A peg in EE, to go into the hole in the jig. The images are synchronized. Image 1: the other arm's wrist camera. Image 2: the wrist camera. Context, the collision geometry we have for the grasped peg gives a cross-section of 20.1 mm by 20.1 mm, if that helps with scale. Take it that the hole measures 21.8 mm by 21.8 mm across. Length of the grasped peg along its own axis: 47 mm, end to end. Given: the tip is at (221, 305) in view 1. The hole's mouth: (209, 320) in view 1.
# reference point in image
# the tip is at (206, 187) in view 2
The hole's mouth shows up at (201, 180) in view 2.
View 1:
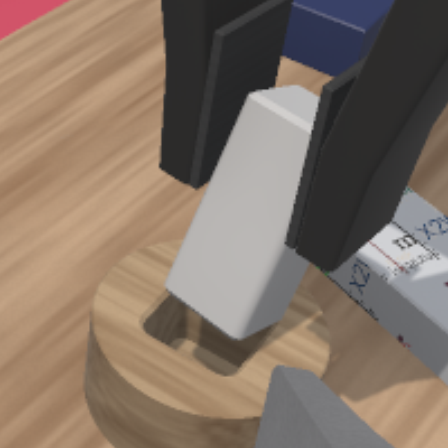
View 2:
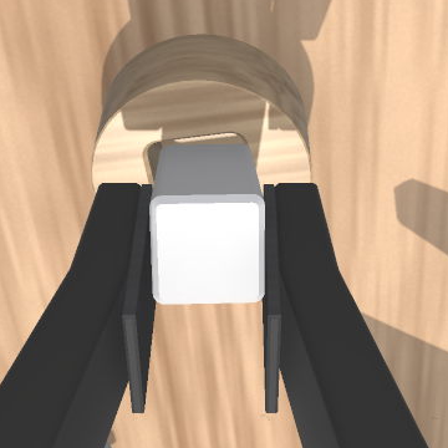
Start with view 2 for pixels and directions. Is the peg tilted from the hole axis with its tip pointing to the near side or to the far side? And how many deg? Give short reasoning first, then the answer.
If it were straight, the peg would be seen about 34° from end-on
It's seen about 14° from end-on
Its rear end leans 34 - 14 = 20° to the near side, so its tip points to the far side
Answer: 20 degrees to the far side
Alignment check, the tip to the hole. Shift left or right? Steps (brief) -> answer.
Tip at (206, 187), hole at (201, 180)
Gap along the axis ≈ 4.6 mm
Pushed straight in, it lands at (206, 176)
Its miss has a component of 5.5 px right
Scale that way ≈ 4.41 px/mm
Offset = 5.5 / 4.41 = 1.2 mm
Answer: Left
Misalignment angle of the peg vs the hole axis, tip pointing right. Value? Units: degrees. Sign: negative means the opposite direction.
-1
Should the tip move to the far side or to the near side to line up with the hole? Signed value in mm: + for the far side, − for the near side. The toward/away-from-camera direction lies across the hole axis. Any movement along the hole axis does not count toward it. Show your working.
View 2: tip at (206, 187), hole at (201, 180)
View 1: tip at (221, 305), hole at (209, 320)
Let g be the gap along the axis, d the offset away from view 2's camera, and s the offset to the right in view 2
s ≈ 1.2 mm
In view 2 it looks 1.5 mm out along the axis: 0.56 g + 0.83 d = 1.5
In view 1 it looks 3.5 mm out along the axis: 0.7 g - 0.6 d - 0.39 s = 3.5
Solving: g = 4.6 mm, d = -1.3 mm
Answer: 1.3
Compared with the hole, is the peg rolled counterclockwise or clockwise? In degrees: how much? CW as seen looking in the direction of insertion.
8 degrees clockwise
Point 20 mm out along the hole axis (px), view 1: (223, 251)
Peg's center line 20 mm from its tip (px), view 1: (258, 226)
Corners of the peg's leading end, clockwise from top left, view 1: (165, 290), (209, 273), (275, 320), (233, 341)
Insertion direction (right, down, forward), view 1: [-0.03, 0.81, 0.58]
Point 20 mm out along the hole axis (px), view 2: (198, 233)
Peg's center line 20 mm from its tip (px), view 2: (207, 211)
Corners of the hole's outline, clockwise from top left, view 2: (144, 145), (242, 133), (255, 213), (163, 224)
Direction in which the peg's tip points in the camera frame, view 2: [-0.04, -0.31, 0.95]
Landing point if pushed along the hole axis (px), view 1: (217, 320)
